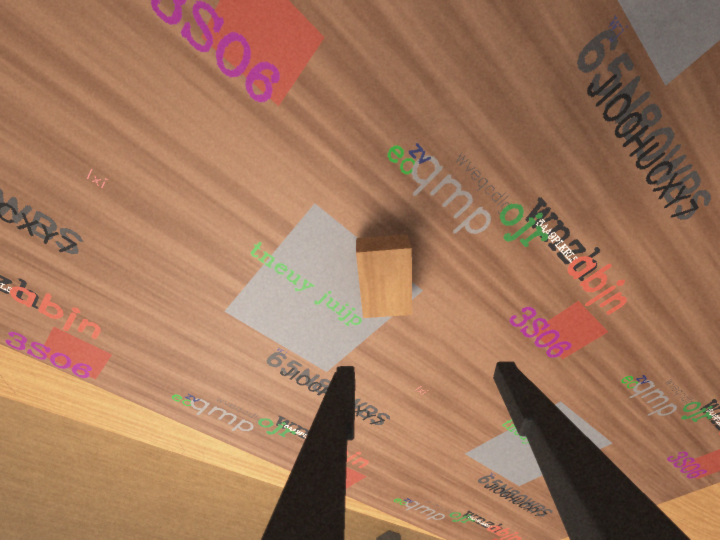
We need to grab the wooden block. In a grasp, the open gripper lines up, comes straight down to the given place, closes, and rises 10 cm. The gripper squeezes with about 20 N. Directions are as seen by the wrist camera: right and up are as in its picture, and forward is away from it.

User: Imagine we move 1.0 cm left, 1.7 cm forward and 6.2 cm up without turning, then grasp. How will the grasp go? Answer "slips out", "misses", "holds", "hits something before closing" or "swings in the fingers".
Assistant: misses

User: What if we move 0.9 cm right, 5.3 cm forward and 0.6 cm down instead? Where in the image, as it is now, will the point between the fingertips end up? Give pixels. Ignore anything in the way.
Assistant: (420, 351)

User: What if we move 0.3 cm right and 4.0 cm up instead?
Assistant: (432, 260)

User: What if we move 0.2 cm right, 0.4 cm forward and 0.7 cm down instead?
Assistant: (427, 387)

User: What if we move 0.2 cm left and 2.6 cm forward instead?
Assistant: (407, 352)
